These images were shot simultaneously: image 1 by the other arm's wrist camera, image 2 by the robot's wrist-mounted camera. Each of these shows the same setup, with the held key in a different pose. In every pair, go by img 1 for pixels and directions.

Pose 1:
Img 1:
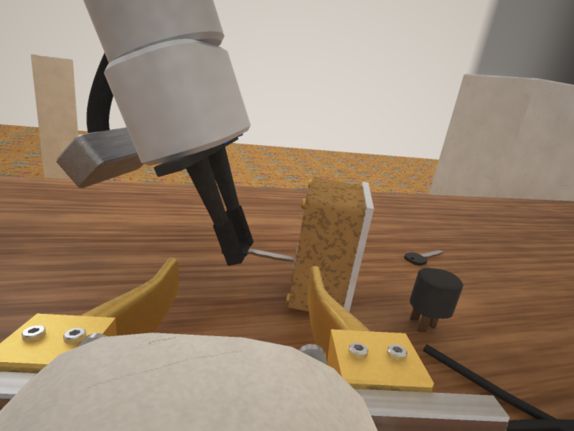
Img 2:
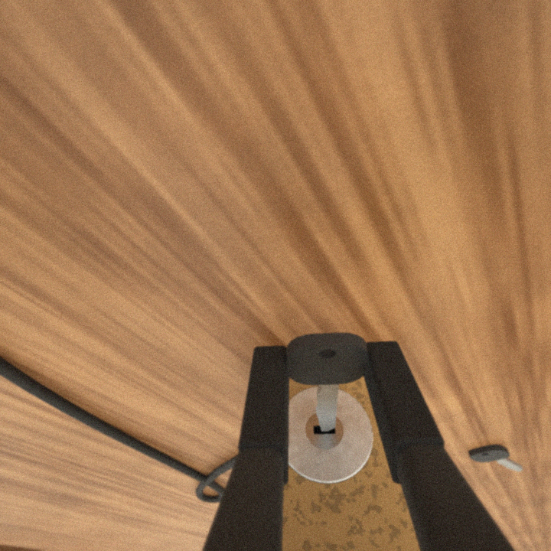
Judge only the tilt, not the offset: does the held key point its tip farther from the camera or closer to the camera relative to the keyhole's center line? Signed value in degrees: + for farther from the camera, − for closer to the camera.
0

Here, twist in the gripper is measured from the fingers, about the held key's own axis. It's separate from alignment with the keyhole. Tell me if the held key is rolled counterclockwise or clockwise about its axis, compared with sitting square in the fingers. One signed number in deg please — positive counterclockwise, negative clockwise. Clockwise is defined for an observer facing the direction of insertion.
0

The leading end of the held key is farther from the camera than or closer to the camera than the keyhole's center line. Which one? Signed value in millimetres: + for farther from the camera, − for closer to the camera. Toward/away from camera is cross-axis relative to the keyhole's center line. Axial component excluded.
0.0
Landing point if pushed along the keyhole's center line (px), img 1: (295, 260)

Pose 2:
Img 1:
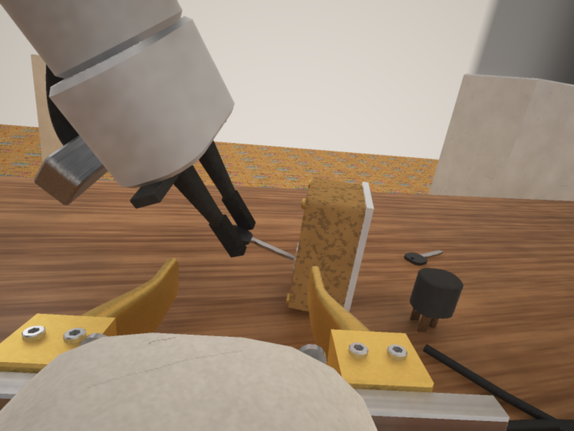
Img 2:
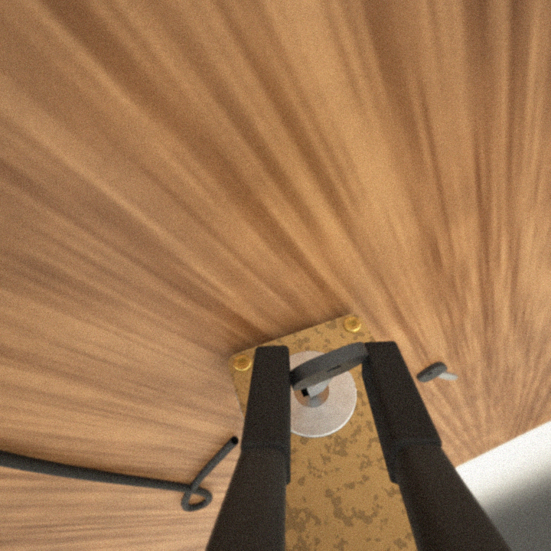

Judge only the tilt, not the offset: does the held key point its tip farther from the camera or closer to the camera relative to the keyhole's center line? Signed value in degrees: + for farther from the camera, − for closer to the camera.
+8

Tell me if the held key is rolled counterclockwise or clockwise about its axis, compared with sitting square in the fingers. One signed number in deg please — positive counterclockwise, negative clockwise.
+20

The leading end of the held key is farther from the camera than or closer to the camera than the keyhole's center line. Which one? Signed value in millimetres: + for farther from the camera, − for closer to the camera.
-1.3
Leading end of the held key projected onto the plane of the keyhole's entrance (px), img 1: (295, 259)

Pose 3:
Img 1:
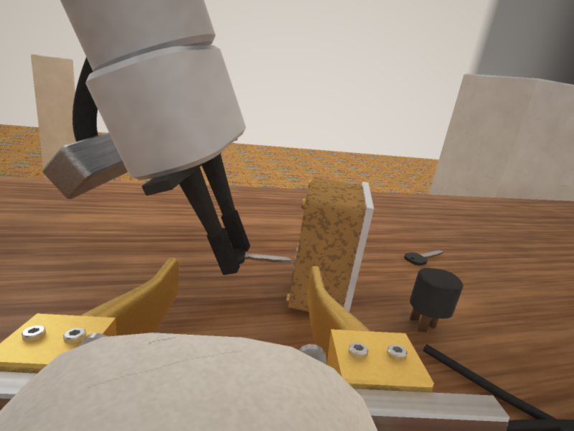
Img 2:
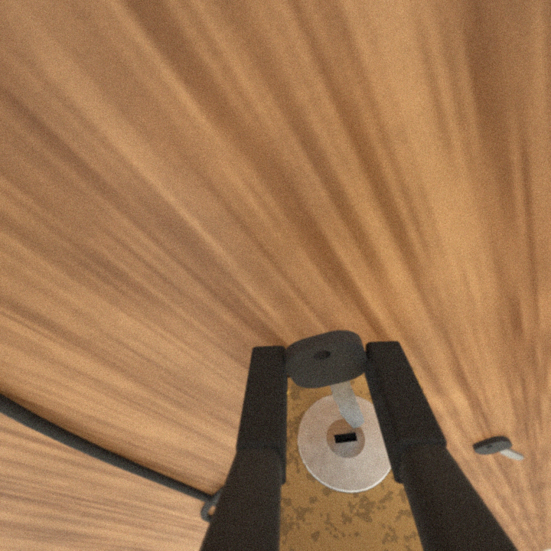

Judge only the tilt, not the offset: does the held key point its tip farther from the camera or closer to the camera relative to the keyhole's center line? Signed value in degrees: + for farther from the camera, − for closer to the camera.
+12

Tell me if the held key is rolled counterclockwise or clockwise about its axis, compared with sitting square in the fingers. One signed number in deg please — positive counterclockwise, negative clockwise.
+6

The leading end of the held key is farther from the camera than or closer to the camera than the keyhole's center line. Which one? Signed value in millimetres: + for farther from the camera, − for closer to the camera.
+4.3
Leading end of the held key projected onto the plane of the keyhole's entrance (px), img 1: (295, 261)

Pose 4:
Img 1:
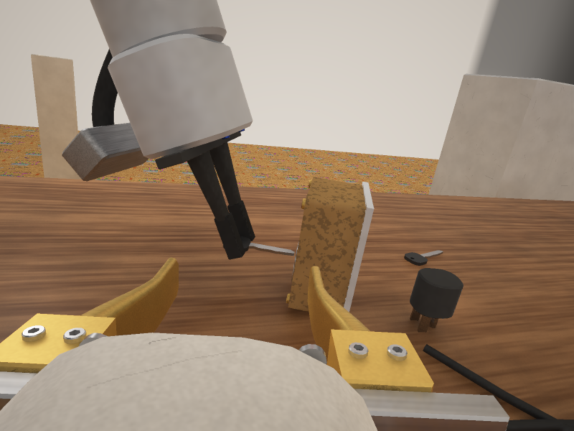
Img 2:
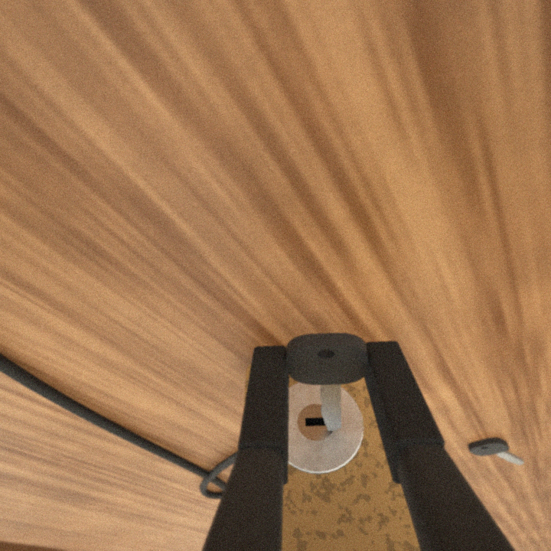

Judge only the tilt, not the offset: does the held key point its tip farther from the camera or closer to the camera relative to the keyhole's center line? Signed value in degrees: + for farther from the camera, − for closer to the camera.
+1

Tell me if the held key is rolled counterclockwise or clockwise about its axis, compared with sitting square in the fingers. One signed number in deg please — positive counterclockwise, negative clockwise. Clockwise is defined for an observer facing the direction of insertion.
-2

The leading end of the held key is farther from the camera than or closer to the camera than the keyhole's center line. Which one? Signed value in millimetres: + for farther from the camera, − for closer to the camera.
+3.0
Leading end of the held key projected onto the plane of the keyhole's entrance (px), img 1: (296, 254)

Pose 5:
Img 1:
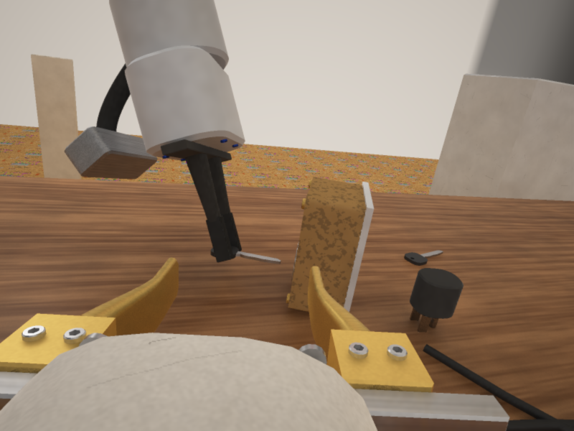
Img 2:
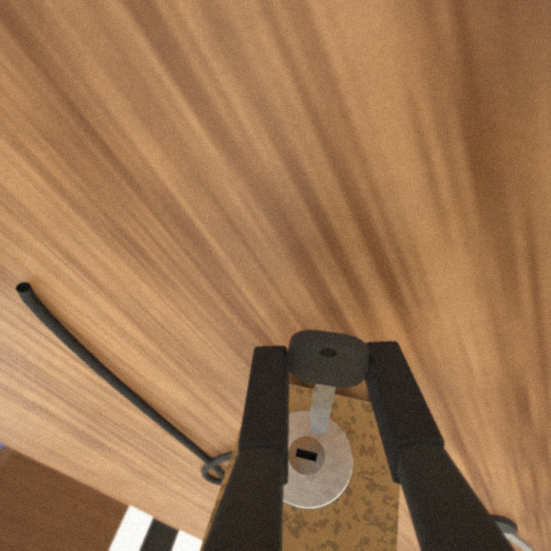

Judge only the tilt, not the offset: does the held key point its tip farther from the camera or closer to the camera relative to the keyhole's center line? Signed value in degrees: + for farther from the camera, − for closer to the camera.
-3

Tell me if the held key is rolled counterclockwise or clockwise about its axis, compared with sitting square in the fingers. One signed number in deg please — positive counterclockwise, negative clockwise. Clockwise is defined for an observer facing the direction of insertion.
-10

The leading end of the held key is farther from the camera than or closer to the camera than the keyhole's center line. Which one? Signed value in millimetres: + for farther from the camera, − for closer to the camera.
+4.2
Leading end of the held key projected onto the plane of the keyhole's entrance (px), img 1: (294, 265)
